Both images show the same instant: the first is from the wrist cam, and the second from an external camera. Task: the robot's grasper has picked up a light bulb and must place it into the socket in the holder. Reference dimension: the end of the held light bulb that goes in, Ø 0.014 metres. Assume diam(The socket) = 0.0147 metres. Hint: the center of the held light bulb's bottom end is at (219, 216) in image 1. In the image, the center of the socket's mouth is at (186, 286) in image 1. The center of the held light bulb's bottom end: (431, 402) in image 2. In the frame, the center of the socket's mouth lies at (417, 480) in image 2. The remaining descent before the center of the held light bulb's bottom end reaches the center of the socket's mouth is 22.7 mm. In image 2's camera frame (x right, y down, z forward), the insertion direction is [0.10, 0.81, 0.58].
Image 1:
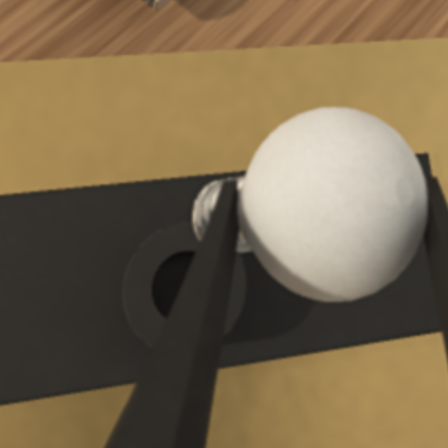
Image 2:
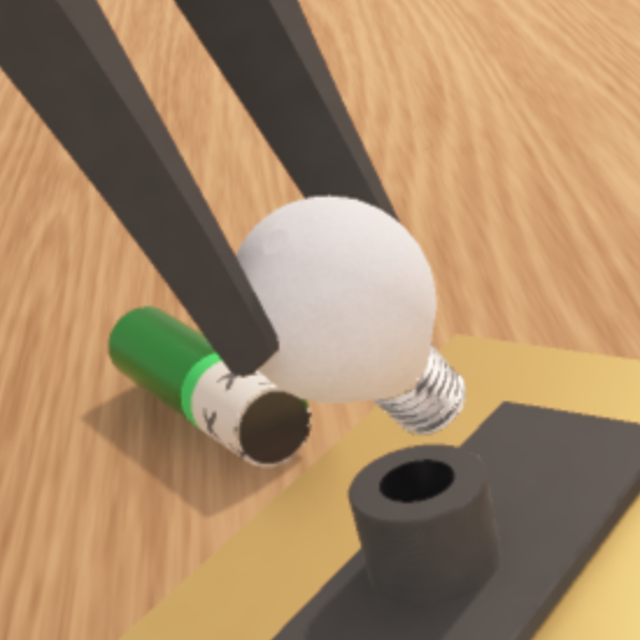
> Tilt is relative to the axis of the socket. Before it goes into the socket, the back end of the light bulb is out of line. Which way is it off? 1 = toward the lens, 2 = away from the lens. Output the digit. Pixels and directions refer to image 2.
1

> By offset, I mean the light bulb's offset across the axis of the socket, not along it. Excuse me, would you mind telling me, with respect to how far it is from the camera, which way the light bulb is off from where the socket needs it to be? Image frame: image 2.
Too near the camera

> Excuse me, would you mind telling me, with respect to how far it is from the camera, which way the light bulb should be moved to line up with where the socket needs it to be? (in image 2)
Farther from the camera

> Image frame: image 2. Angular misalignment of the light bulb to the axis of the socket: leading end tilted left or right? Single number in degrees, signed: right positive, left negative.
22

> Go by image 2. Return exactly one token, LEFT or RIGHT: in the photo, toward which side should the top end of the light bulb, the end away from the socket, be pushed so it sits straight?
RIGHT
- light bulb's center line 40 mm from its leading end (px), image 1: (368, 196)
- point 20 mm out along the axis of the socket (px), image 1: (192, 283)
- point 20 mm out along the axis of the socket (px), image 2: (397, 390)
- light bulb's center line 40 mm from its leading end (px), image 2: (305, 273)
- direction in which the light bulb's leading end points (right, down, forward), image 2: [0.36, 0.41, 0.84]
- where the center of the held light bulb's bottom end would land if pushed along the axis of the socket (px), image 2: (453, 508)
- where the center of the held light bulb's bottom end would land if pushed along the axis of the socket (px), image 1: (209, 227)

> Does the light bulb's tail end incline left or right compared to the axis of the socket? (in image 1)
right

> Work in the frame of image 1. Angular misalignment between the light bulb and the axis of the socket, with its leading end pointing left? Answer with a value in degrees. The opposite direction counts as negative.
31
